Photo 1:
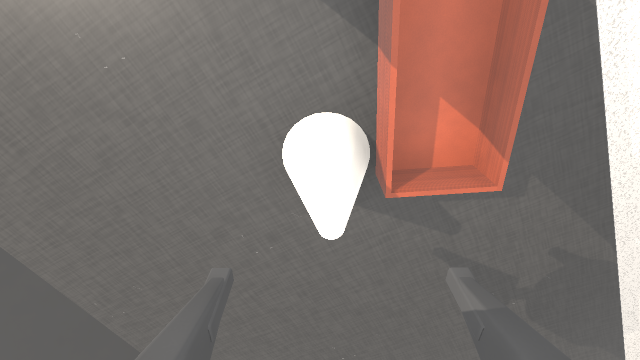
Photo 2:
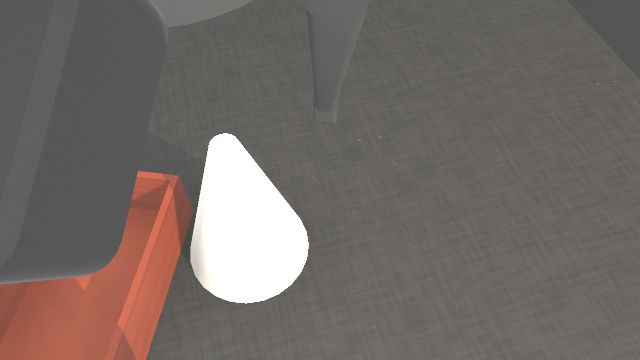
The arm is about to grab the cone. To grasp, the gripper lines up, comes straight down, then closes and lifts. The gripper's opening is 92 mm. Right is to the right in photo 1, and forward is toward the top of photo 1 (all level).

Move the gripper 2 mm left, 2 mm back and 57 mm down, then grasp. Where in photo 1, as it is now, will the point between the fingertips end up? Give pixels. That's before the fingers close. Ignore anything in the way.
(330, 207)

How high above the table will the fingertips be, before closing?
77 mm

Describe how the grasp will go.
It's held firmly, and lifts cleanly.
